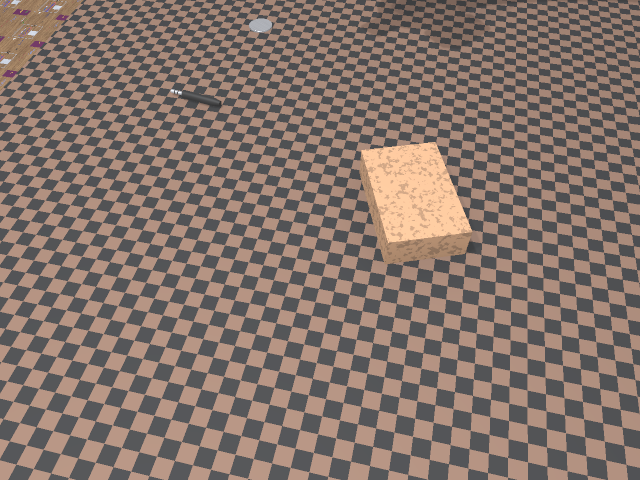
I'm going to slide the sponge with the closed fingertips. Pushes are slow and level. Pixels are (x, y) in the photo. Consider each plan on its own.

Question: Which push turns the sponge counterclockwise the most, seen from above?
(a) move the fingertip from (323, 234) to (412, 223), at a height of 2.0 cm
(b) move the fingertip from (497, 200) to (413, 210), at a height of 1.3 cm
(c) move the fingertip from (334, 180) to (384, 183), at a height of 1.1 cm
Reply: (a)

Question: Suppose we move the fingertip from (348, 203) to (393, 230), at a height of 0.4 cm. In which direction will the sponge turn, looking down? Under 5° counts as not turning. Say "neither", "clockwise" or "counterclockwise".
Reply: counterclockwise

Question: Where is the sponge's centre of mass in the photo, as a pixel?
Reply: (411, 200)

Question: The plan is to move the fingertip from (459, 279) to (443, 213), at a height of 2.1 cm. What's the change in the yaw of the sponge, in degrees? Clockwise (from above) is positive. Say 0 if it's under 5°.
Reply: -15

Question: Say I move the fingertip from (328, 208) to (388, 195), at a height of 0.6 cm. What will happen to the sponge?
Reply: It slides, and turns clockwise by about 20° (seen from above).

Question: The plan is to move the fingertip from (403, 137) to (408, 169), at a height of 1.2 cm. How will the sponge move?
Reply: It slides along with almost no turn.

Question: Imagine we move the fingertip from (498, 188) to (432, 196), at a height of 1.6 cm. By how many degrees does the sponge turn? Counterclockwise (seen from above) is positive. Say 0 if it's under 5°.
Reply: 0

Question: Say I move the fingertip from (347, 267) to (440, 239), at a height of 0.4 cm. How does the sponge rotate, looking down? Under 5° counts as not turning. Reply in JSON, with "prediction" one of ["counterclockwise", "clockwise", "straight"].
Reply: {"prediction": "counterclockwise"}

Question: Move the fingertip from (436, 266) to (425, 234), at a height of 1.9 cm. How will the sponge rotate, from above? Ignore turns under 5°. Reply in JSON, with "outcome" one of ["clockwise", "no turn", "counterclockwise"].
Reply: {"outcome": "no turn"}

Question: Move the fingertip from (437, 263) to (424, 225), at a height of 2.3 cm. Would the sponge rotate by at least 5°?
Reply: No.
